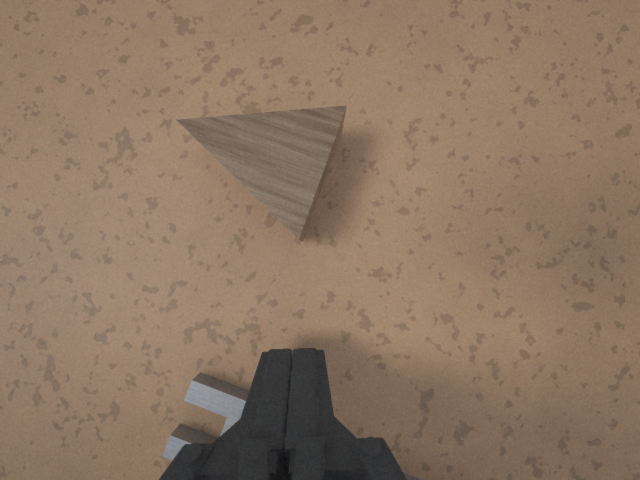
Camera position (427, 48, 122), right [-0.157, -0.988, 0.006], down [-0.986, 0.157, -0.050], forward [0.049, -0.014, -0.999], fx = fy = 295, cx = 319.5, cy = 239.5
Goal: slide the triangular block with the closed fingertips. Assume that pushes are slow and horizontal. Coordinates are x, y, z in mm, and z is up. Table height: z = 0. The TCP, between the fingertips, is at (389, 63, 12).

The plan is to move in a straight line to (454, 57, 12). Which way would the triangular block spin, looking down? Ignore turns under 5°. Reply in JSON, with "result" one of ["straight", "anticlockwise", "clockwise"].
{"result": "anticlockwise"}

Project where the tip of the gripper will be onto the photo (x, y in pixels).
(283, 188)

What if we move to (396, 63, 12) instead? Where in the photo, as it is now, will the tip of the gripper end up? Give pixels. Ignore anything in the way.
(290, 344)

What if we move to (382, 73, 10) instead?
(268, 385)

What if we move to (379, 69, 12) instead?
(280, 395)
